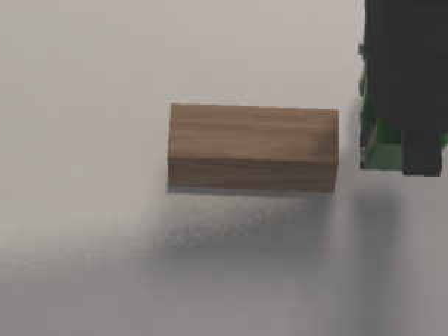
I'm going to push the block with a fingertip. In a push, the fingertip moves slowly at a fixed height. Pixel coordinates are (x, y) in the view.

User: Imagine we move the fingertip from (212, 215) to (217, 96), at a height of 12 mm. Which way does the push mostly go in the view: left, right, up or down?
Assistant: up

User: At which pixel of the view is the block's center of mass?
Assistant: (252, 148)

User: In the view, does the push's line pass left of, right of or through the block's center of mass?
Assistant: Left of it

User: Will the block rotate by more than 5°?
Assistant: Yes.
